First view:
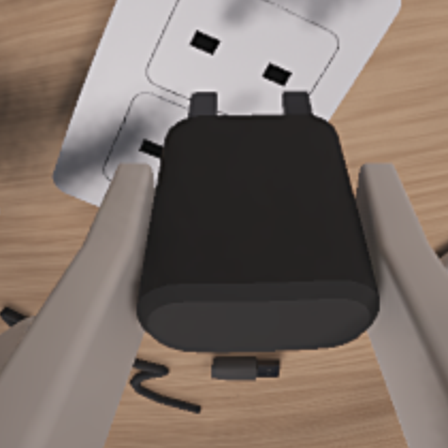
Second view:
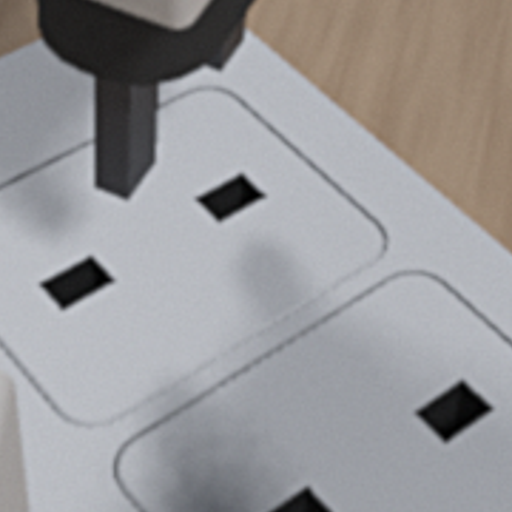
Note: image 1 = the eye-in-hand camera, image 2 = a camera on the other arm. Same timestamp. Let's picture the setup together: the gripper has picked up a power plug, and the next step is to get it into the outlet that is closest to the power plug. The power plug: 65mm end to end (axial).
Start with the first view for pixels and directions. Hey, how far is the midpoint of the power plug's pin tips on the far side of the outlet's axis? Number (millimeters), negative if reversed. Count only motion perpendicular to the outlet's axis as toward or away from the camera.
+1.3

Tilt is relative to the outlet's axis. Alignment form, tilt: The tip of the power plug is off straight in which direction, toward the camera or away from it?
The tip is off straight by 2.6° toward the camera.

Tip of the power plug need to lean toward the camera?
No

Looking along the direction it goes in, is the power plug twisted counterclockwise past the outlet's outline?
Yes.

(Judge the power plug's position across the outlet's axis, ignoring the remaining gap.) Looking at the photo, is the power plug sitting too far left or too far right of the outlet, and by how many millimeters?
Too far right, 2.0 mm

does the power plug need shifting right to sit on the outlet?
no
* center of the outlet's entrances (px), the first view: (241, 59)
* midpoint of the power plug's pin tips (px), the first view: (249, 97)
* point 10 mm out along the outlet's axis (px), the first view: (241, 75)
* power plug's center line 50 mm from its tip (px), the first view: (256, 253)
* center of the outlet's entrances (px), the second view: (156, 238)
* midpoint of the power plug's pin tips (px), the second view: (172, 113)
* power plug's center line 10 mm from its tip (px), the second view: (176, 44)
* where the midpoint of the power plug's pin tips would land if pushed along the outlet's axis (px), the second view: (173, 231)
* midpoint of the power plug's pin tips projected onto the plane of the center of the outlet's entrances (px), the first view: (248, 63)

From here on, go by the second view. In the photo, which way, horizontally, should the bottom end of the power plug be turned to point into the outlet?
Right

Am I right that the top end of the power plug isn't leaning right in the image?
No
